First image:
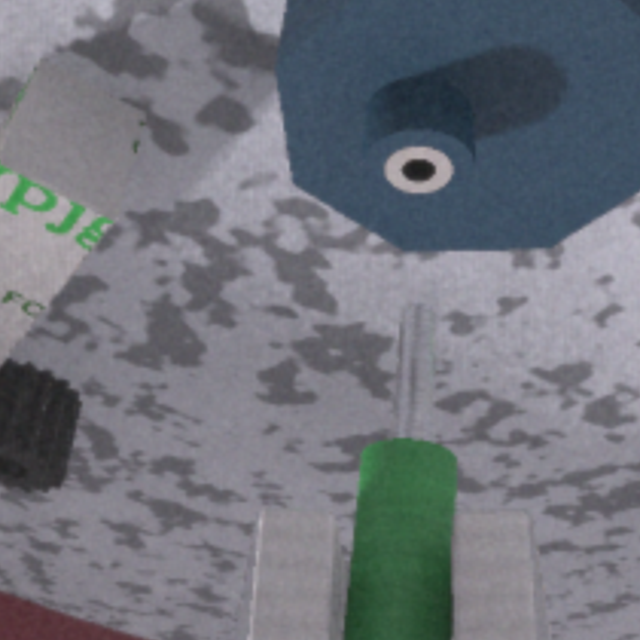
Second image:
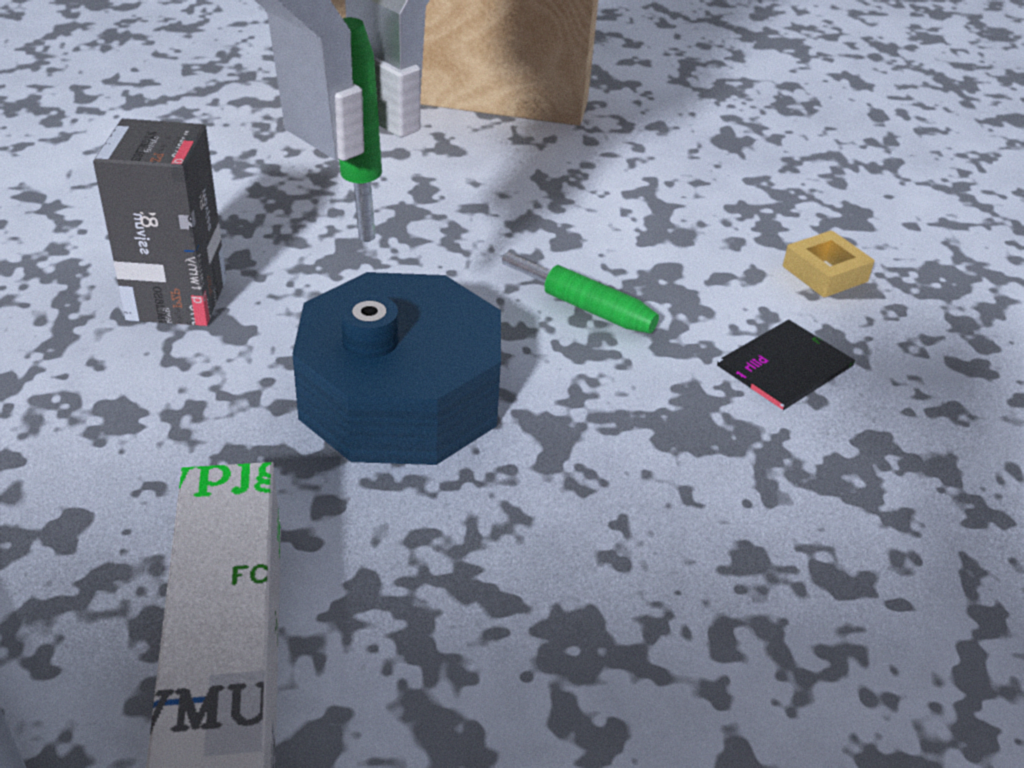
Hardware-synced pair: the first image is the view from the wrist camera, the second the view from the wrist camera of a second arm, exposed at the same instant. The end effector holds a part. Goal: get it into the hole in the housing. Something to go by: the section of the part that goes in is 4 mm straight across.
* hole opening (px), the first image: (418, 170)
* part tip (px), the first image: (419, 312)
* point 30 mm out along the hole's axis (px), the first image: (418, 382)
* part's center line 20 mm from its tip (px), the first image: (408, 478)
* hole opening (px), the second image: (369, 311)
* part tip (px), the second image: (367, 238)
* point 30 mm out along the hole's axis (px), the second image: (365, 205)
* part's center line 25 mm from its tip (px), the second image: (359, 144)
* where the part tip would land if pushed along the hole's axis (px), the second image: (369, 310)
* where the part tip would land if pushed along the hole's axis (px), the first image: (419, 170)
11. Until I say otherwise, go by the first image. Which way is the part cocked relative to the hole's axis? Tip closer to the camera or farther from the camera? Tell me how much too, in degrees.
0°
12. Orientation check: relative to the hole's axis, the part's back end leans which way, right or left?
left
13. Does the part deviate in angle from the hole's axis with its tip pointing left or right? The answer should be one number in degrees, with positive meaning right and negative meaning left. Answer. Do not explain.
3
